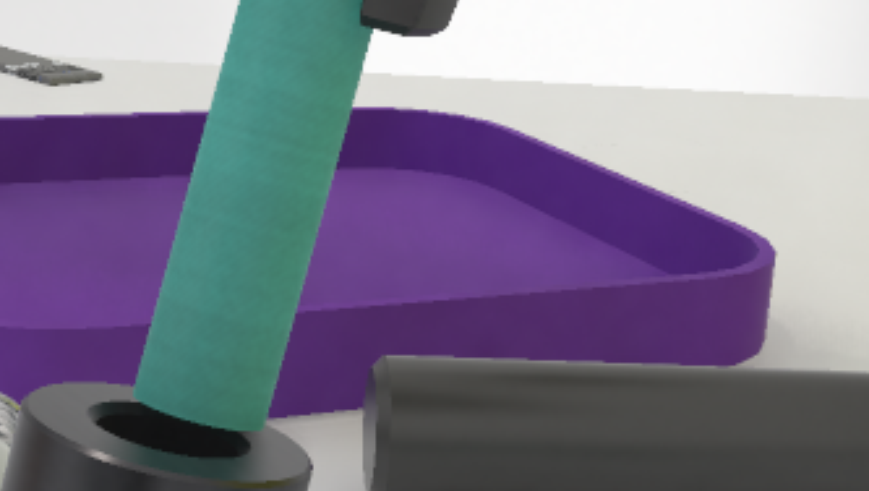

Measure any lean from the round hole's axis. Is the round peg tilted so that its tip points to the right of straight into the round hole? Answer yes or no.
no
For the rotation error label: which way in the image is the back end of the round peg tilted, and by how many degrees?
Right, 2°
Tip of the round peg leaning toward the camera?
Yes
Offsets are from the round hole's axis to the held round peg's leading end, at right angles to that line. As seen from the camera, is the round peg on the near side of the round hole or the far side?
far
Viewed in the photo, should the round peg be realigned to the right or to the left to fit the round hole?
Left
